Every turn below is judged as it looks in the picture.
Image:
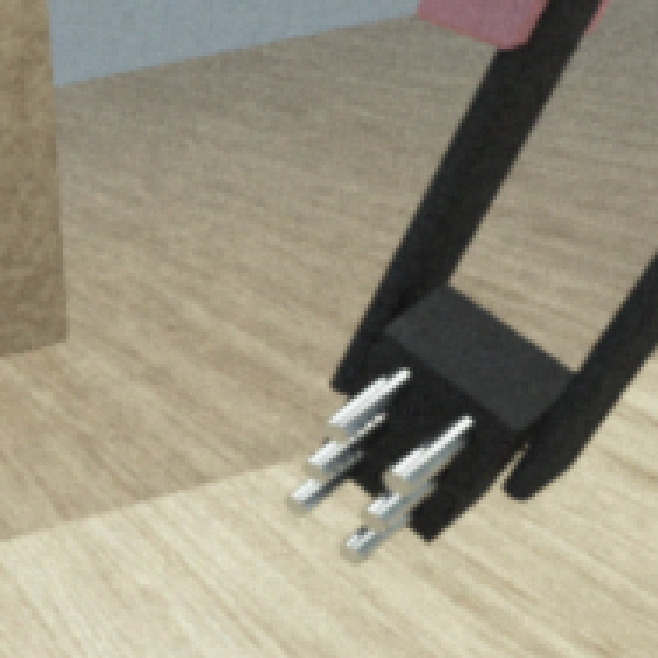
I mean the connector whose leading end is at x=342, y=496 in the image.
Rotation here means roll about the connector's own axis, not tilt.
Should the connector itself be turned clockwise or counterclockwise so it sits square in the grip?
Counterclockwise
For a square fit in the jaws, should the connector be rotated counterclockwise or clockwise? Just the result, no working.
Counterclockwise
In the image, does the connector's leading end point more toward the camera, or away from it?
Toward
